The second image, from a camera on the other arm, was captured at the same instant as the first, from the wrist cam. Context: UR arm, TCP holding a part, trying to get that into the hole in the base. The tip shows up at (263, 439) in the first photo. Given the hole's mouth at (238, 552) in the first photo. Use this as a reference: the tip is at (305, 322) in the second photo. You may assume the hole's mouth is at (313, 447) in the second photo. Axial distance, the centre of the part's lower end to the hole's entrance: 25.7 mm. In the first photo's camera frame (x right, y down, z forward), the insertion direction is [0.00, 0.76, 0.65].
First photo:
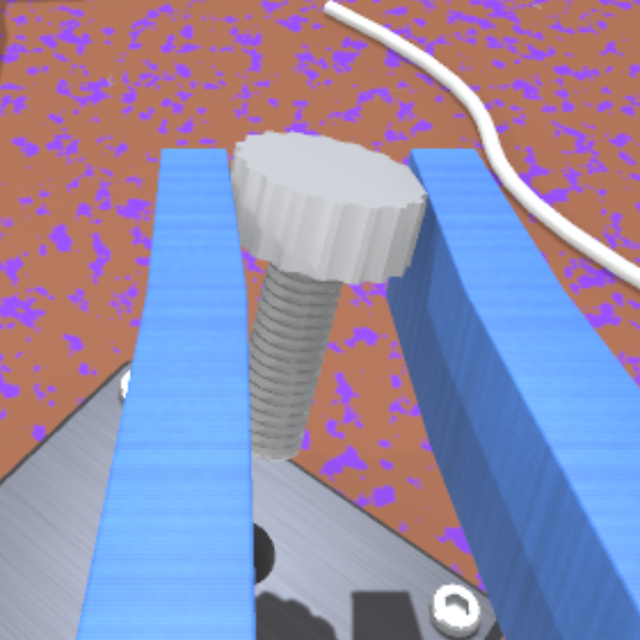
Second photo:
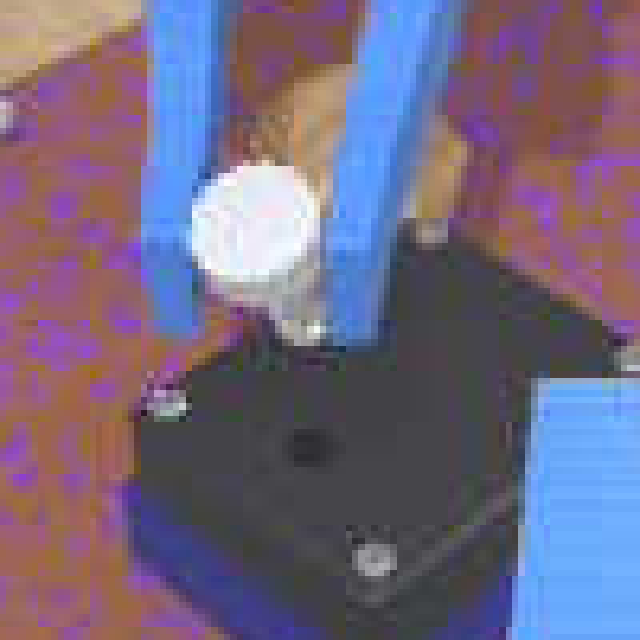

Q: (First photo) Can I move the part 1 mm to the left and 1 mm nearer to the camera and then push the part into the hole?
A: Not yet. That move goes the wrong way. Tilt the part's top 5 degrees to the left and 23 degrees nearer to the camera, pivoting on its tip. Shift the part 1 mm to the left and 1 mm further from the camera. Then push it straight in.
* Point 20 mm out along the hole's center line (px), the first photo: (250, 458)
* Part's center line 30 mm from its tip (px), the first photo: (327, 181)
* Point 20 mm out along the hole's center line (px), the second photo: (310, 356)
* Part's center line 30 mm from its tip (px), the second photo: (255, 226)
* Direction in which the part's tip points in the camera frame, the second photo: [0.16, 0.44, 0.88]
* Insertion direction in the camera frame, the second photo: [-0.02, 0.74, 0.67]
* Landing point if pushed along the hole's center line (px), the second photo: (309, 441)
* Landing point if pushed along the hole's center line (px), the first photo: (246, 563)
